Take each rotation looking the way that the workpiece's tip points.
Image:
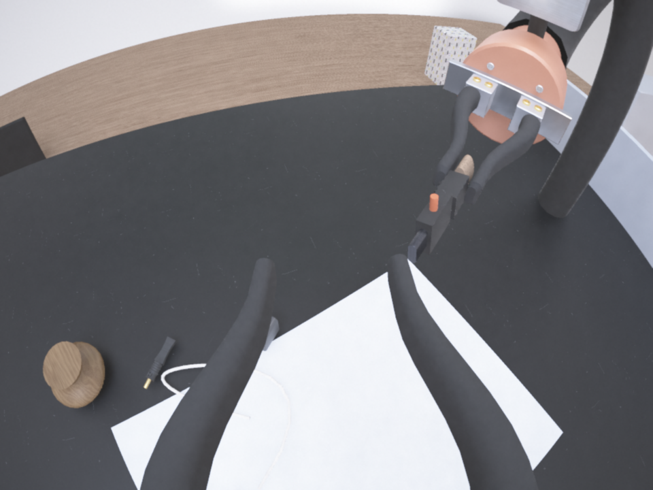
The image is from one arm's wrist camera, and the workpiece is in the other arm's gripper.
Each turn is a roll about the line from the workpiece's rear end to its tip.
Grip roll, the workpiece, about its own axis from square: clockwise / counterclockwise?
Clockwise

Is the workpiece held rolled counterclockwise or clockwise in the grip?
Clockwise
